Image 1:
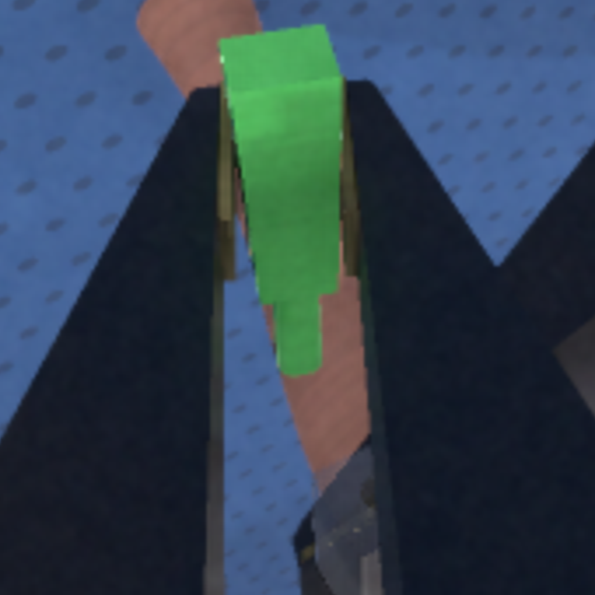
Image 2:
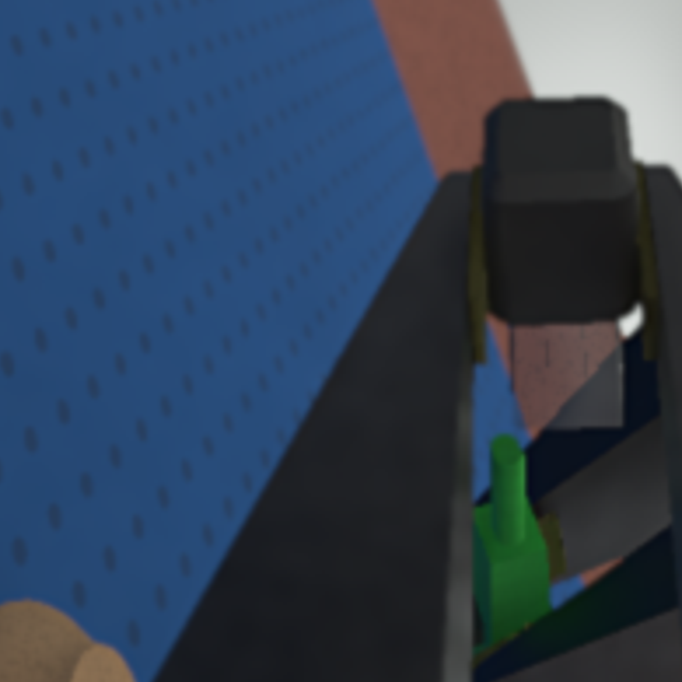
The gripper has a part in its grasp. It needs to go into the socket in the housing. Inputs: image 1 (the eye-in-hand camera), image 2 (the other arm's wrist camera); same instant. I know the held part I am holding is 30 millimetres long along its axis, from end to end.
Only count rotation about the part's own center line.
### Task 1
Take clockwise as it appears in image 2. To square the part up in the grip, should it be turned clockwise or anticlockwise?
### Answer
anticlockwise

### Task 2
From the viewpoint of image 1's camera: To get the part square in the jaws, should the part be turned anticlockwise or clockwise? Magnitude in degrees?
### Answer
8° clockwise
